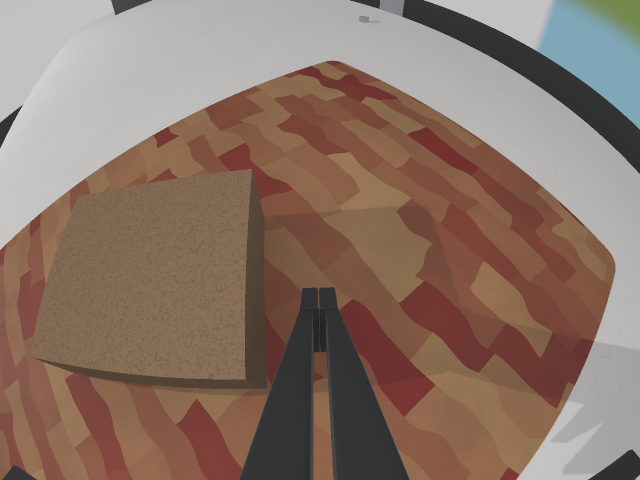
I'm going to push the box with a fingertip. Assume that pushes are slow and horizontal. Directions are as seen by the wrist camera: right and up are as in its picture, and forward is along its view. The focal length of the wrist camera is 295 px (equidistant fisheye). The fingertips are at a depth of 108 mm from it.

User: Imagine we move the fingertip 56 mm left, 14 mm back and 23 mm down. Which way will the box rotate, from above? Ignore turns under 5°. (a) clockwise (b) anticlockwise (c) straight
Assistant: a
